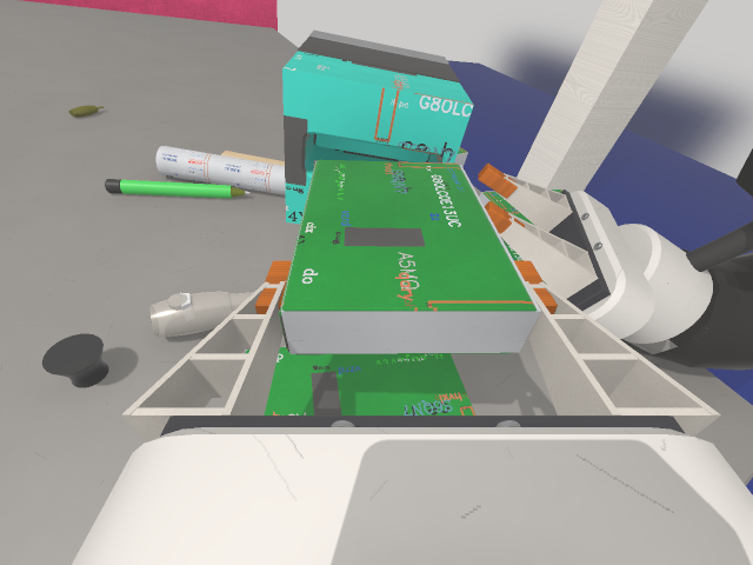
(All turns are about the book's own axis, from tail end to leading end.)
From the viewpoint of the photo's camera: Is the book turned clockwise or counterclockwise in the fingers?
Clockwise
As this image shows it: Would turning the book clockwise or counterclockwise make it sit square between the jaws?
Counterclockwise
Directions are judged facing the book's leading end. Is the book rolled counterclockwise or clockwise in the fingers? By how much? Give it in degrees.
Counterclockwise, 2°
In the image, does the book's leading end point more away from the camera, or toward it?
Away
